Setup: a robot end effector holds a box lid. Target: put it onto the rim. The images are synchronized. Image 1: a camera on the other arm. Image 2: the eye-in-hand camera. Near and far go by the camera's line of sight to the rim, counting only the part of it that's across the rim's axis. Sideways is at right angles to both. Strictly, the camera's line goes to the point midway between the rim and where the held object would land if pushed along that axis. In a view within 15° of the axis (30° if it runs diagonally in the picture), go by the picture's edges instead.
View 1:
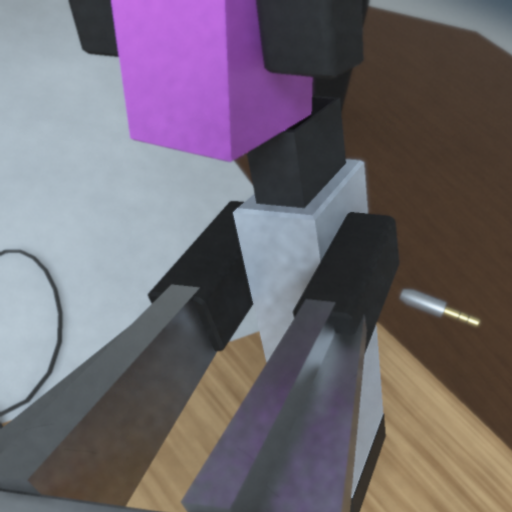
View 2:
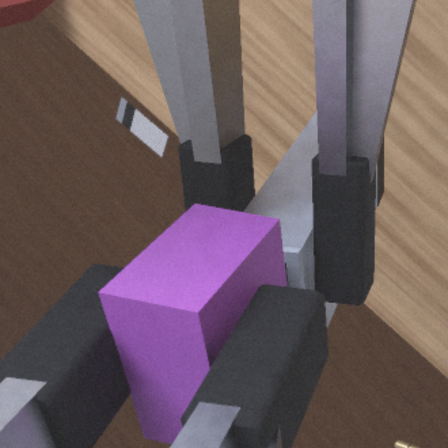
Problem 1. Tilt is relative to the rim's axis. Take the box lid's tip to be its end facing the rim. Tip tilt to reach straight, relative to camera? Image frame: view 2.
6° away from the camera.
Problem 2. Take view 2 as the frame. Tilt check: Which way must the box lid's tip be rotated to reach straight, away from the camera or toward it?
The tip must be rotated 6° away from the camera.
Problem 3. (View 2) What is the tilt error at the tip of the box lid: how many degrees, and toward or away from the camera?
6° toward the camera
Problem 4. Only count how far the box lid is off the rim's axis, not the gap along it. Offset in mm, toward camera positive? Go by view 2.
14.4 mm
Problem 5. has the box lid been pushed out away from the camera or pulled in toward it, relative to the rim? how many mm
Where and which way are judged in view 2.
pulled in toward the camera, 14.4 mm
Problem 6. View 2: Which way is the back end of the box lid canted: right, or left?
It's canted left.
